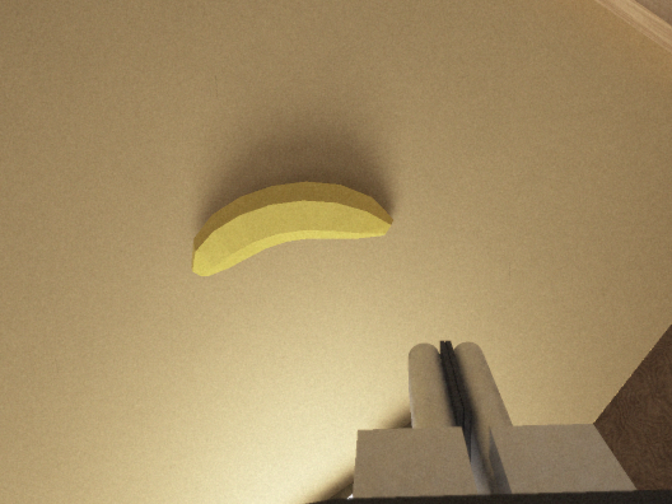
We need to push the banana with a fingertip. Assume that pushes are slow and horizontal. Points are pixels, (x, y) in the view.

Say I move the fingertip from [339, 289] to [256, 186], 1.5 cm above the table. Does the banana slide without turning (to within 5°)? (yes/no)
no
